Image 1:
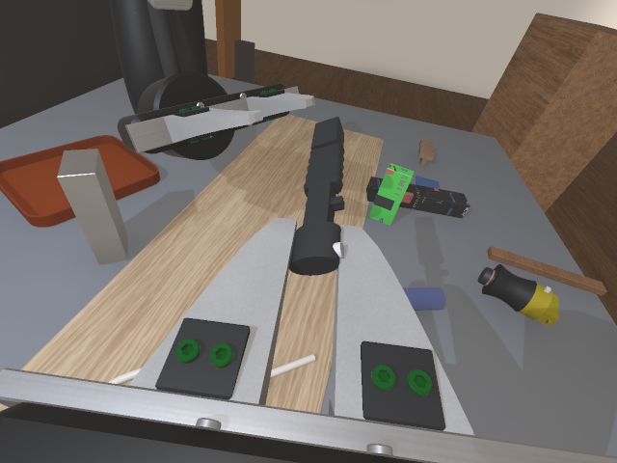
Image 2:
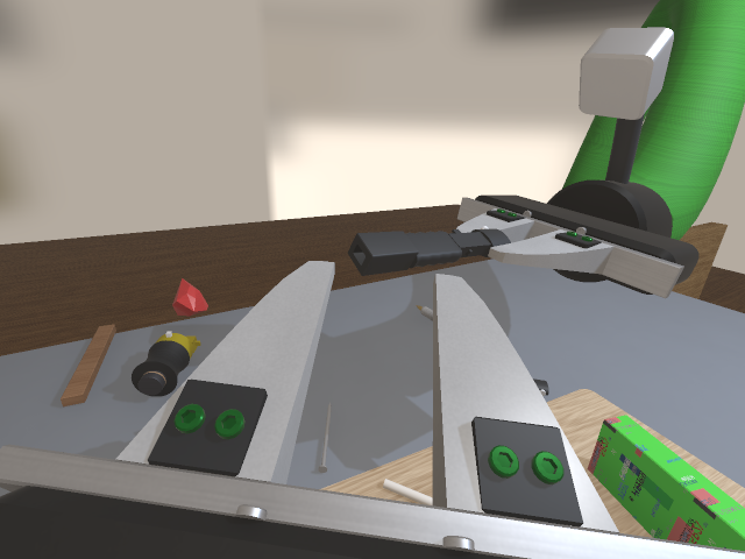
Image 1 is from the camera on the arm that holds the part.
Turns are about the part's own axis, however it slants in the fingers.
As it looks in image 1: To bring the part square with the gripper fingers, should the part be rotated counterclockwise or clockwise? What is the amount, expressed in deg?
clockwise, 24 degrees
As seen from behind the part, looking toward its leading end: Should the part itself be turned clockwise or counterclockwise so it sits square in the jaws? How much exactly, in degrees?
clockwise, 24 degrees
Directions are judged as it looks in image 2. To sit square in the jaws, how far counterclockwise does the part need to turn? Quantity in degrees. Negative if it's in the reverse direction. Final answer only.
24
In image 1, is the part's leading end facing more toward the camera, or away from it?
away
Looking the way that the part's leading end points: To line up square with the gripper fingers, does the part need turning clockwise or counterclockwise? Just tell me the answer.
clockwise
